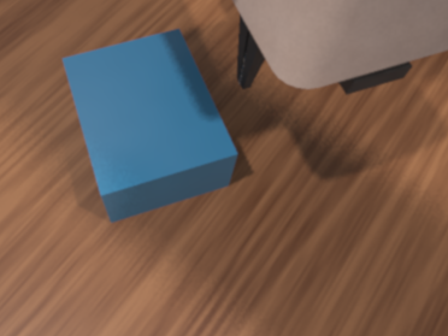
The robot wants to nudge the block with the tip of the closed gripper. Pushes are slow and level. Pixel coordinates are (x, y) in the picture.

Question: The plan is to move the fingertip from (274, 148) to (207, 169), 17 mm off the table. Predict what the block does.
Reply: It slides, and turns clockwise by about 10° (seen from above).
